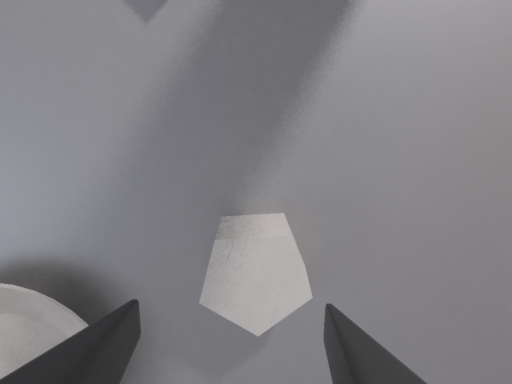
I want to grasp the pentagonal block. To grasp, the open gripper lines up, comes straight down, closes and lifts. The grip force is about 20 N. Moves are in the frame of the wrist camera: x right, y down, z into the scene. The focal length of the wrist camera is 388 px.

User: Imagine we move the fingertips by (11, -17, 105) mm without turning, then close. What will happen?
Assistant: It's held firmly, and lifts cleanly.

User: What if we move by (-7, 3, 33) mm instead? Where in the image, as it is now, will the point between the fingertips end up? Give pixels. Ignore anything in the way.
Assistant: (220, 303)

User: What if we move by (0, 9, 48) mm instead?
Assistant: (237, 305)

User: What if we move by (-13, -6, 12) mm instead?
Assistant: (202, 294)

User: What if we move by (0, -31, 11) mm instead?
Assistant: (233, 233)

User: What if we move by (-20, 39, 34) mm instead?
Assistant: (193, 379)

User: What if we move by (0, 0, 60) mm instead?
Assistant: (238, 282)

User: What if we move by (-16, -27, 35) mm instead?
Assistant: (201, 235)
